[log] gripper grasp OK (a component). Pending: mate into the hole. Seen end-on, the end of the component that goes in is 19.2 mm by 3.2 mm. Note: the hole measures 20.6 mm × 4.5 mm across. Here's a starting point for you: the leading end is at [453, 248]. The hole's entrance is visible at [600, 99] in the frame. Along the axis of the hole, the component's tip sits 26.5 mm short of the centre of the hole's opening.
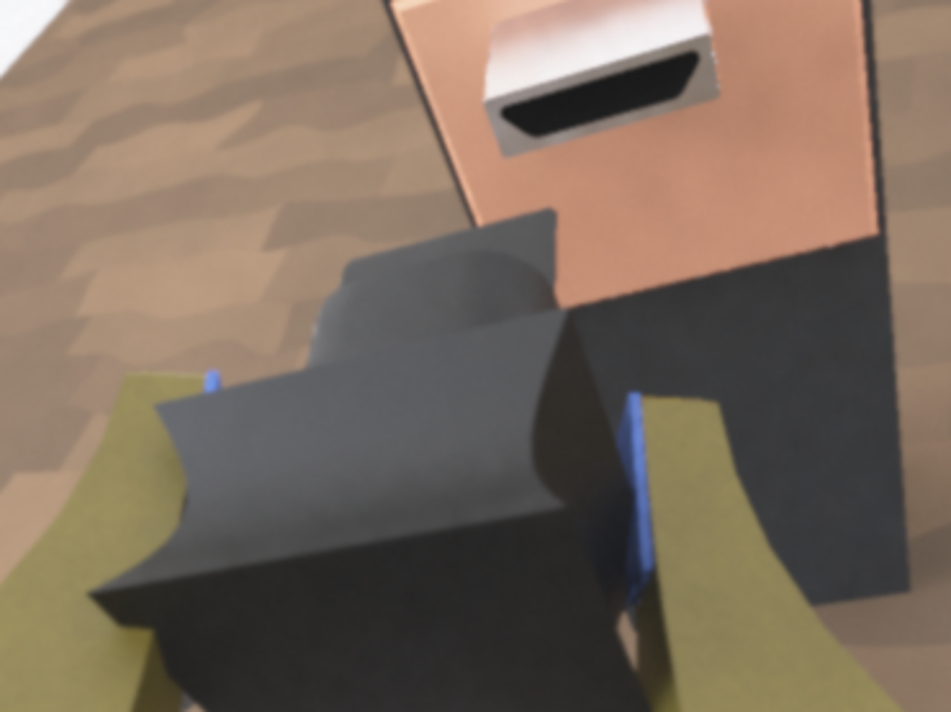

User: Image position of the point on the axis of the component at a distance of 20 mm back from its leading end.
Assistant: [433, 410]

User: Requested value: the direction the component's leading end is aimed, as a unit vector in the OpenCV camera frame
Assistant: [0.06, -0.78, 0.63]

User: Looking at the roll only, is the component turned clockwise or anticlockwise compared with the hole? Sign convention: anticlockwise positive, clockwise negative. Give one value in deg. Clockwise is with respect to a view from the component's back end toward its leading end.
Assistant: 0.0

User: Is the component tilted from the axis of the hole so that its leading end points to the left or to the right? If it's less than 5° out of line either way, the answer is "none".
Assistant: none

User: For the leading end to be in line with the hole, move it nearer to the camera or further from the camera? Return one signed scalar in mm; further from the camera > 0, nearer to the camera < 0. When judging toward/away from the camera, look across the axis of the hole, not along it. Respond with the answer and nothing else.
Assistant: 0
